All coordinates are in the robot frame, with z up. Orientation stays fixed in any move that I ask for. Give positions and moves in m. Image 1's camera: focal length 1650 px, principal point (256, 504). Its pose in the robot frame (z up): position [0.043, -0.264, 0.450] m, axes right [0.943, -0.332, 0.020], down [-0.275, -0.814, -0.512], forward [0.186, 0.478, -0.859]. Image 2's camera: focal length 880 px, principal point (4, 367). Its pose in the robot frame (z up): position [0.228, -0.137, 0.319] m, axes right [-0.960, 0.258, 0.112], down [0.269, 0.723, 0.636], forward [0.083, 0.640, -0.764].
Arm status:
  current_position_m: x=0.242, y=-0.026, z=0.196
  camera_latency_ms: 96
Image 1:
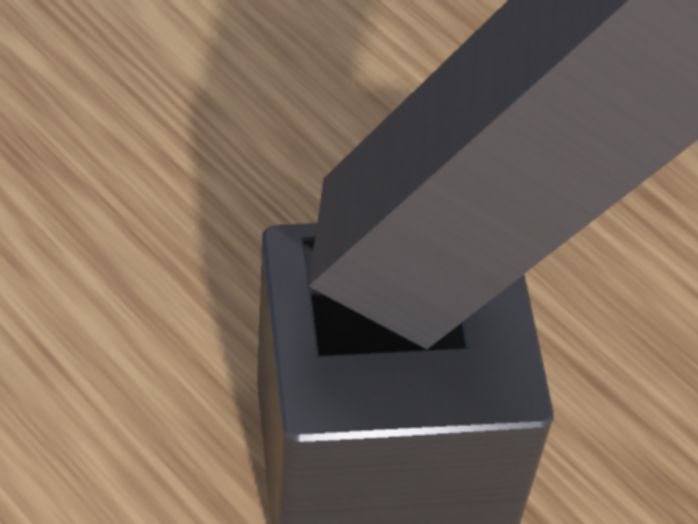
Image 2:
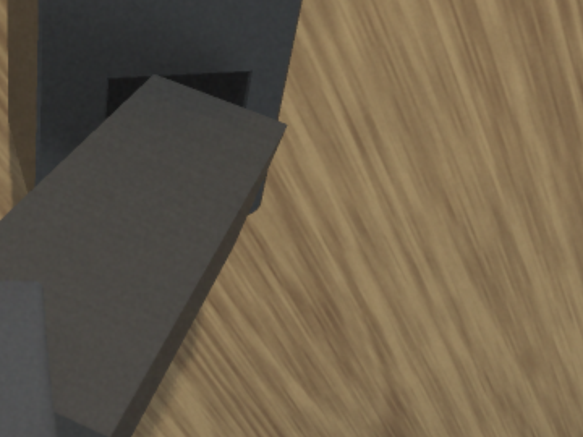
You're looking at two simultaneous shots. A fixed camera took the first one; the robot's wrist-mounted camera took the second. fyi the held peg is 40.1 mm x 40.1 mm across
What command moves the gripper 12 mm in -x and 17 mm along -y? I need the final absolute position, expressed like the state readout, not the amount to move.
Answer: x=0.230, y=-0.043, z=0.196

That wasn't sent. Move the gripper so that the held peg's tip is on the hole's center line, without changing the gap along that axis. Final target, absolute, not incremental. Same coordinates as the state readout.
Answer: x=0.246, y=-0.027, z=0.196
